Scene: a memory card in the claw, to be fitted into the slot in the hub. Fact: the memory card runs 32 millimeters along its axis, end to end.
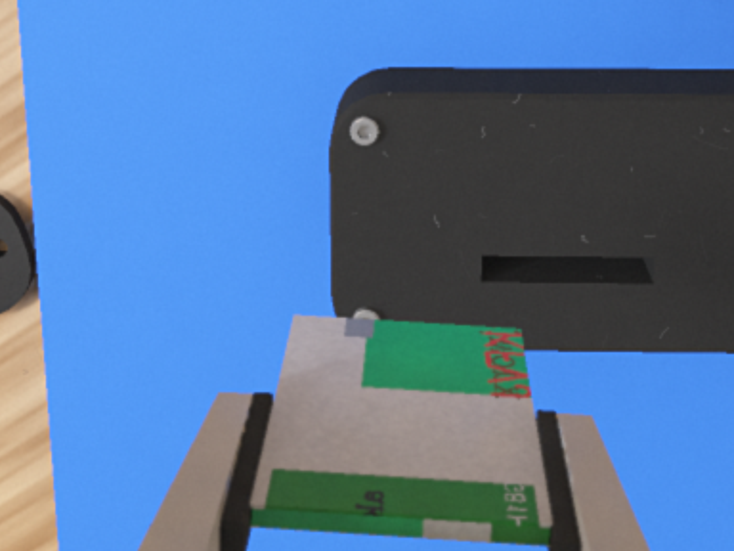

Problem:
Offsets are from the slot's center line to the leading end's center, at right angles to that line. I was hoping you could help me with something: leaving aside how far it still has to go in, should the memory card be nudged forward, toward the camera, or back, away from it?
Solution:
back
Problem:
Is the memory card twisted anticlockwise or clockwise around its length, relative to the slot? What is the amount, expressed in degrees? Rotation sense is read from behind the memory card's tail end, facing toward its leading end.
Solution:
3 degrees clockwise
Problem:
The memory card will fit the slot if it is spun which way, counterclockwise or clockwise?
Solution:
counterclockwise
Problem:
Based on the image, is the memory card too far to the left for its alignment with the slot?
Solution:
Yes
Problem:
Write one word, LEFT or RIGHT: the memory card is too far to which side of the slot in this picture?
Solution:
LEFT
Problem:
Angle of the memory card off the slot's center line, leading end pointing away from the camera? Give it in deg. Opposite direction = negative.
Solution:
0
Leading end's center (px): (406, 329)
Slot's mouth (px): (567, 269)
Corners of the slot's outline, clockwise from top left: (481, 255), (655, 257), (653, 283), (481, 282)
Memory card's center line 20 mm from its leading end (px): (403, 439)
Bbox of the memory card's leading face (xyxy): [293, 313, 520, 346]
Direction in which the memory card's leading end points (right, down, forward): [0.03, -0.22, 0.97]
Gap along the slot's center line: 52.5 mm
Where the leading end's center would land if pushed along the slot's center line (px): (412, 158)
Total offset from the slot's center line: 29.6 mm
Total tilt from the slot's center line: 0 degrees
